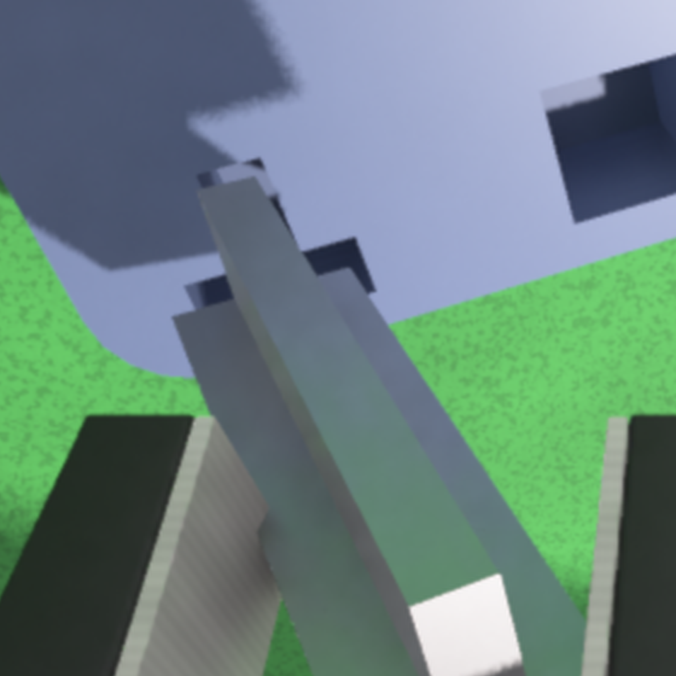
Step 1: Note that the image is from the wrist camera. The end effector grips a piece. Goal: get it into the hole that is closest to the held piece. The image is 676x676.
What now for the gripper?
Tilt the piece's rear end 7° to the left and 5° further from the camera, pivoting on its leading end. Turn it 5° anticlockwise, as seen from its rear end. Shift the piece 1.4 mm to the right and 5.4 mm further from the camera. Then slide it straight in.

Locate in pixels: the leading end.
(254, 266)

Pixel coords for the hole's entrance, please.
(263, 244)

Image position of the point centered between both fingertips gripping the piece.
(440, 484)

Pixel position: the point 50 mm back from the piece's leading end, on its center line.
(374, 490)

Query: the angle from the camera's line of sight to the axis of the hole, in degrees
27°

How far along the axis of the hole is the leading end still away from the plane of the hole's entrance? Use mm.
15.8 mm

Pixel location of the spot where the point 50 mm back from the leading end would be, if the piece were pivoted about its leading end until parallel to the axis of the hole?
(302, 546)

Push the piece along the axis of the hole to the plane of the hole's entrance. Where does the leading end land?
(243, 203)
